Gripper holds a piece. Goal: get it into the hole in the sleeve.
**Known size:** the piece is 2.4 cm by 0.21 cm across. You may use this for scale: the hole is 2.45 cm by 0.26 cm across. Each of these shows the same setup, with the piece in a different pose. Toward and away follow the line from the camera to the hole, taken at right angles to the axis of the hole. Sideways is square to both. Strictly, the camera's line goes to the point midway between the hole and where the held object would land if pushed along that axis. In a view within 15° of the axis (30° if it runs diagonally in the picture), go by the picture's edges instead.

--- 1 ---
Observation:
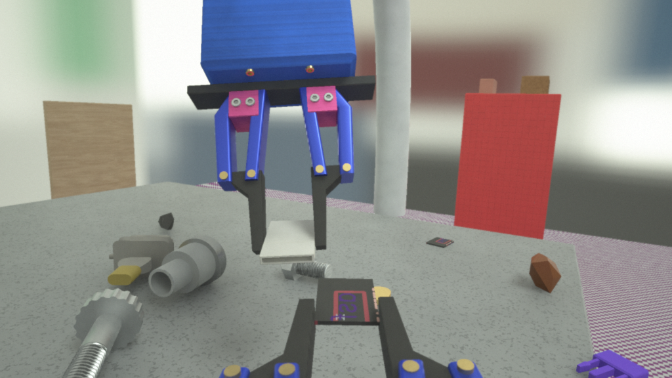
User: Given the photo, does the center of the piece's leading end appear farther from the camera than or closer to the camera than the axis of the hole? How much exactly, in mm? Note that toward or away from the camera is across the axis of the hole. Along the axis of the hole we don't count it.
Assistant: closer, 2 mm

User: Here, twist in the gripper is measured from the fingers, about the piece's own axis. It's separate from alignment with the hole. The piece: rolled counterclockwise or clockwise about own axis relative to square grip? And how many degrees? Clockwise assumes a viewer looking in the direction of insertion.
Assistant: clockwise, 3°
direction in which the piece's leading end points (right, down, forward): [-0.01, -0.26, 0.97]

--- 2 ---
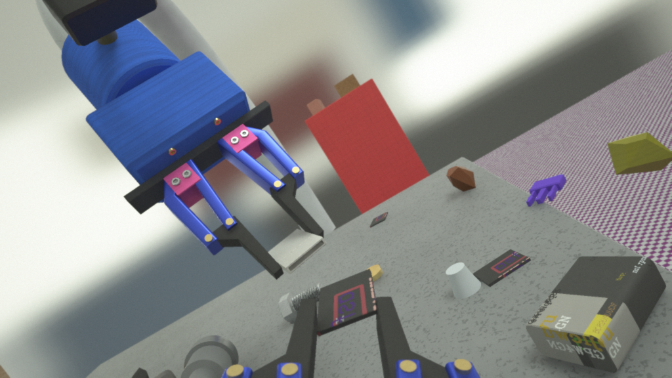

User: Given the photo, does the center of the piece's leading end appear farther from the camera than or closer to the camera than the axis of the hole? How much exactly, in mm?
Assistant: farther, 2 mm

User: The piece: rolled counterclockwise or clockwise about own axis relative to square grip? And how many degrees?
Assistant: counterclockwise, 22°
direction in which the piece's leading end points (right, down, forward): [-0.01, -0.26, 0.97]

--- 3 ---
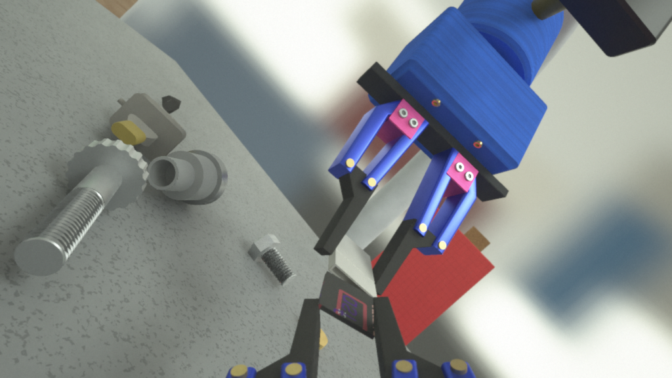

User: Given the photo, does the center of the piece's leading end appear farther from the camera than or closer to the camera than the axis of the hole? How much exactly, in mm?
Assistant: closer, 2 mm

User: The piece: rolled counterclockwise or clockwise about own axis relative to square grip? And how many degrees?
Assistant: clockwise, 32°
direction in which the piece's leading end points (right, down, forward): [0.06, -0.16, 0.99]

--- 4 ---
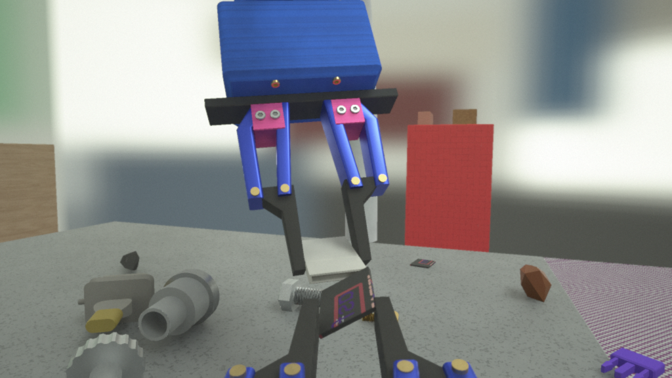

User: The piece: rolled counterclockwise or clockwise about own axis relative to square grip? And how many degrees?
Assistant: counterclockwise, 29°
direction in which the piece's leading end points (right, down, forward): [-0.01, -0.26, 0.97]

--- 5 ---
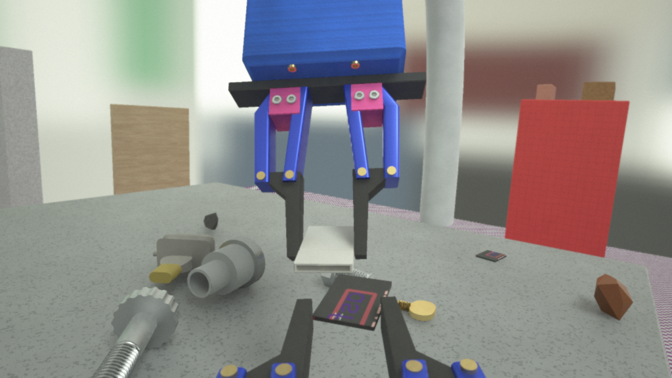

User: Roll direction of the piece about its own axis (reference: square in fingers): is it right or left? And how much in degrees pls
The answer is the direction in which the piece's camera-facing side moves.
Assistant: 0°
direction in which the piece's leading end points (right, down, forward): [0.32, -0.29, 0.90]

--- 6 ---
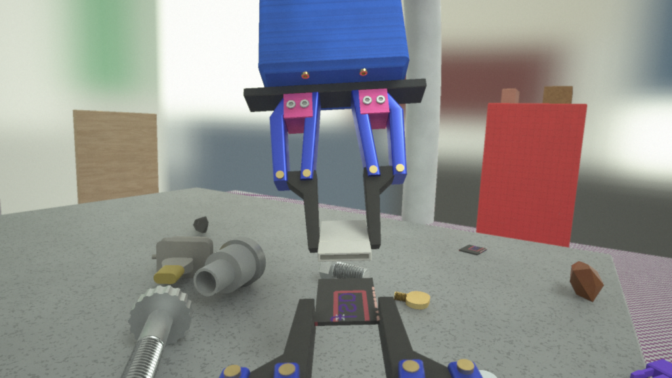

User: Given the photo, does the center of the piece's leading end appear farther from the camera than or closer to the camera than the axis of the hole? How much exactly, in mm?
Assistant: 0 mm

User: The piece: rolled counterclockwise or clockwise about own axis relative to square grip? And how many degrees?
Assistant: 0°
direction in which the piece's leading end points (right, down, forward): [-0.01, -0.26, 0.97]
